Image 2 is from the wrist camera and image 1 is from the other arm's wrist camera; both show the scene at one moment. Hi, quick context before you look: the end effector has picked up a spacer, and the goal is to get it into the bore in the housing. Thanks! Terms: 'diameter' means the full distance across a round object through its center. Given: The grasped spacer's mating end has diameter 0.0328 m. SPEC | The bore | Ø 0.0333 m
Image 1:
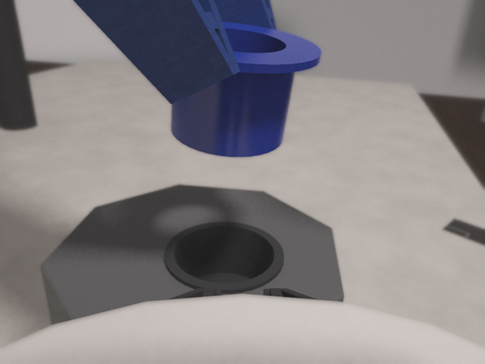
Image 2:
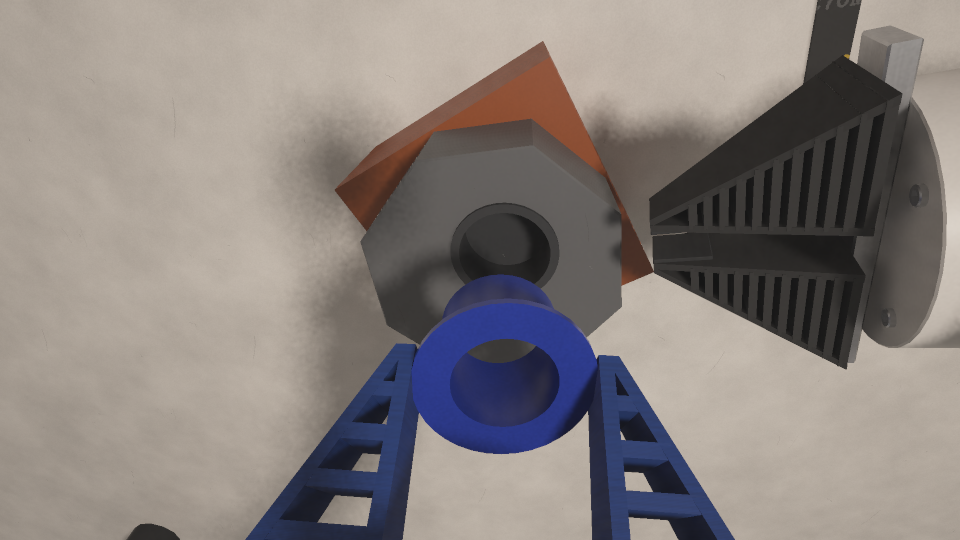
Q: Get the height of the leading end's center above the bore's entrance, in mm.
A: 42 mm
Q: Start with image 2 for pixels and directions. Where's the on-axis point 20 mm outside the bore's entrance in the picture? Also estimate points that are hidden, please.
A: (502, 284)
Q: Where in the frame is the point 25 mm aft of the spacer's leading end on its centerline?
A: (504, 382)
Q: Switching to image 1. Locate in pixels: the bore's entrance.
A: (224, 251)
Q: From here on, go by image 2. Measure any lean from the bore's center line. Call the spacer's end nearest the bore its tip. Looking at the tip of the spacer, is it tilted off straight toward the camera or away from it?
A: Away
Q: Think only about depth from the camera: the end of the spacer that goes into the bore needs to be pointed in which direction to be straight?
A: Toward the camera
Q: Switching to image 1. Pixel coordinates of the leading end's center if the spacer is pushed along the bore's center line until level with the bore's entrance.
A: (224, 251)
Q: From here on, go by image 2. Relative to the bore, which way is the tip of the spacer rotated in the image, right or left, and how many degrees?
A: Left, 5 degrees
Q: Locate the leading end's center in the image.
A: (499, 326)
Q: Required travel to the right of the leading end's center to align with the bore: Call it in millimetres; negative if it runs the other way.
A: 0
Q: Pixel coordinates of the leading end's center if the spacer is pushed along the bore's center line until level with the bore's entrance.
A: (504, 255)
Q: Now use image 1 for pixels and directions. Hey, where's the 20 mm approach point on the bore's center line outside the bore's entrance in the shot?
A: (225, 197)
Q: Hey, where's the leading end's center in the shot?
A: (227, 130)
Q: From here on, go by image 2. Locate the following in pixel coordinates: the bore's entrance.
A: (504, 255)
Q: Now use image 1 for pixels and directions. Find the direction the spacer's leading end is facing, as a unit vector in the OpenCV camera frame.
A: [-0.11, 0.85, 0.51]
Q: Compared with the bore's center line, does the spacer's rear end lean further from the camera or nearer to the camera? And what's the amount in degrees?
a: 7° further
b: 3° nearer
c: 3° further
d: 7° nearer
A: d
